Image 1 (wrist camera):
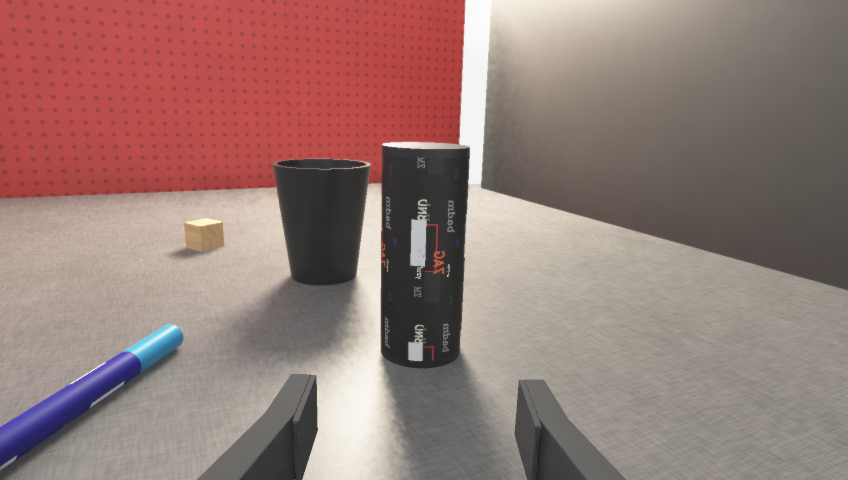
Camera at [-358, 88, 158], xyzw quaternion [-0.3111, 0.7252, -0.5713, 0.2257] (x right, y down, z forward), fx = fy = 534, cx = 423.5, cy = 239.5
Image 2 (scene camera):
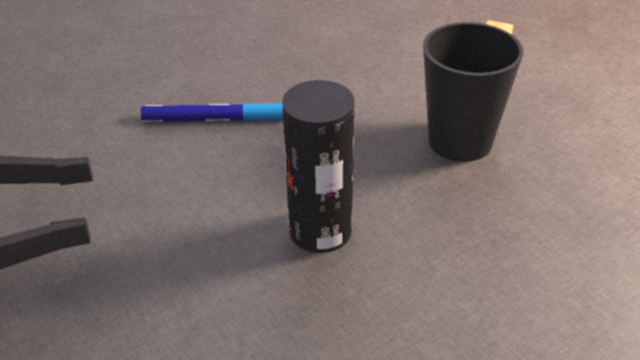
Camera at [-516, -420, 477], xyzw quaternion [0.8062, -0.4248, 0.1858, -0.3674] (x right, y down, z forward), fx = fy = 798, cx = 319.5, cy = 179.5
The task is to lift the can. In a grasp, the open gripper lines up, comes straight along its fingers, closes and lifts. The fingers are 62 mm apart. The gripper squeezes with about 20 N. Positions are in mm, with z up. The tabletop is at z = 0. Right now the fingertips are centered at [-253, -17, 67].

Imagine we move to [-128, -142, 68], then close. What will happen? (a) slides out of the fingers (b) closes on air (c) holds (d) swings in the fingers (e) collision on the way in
c

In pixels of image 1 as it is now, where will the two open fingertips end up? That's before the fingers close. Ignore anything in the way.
[372, 250] and [471, 253]

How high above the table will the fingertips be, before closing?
68 mm

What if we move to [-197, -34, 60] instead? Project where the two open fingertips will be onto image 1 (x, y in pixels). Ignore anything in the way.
[275, 348] and [427, 351]

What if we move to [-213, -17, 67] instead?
[254, 358] and [426, 362]

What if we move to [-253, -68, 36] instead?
[429, 426] and [587, 429]

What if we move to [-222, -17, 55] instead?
[269, 398] and [444, 401]

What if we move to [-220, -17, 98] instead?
[261, 283] and [444, 287]

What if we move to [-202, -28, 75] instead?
[266, 320] and [427, 324]
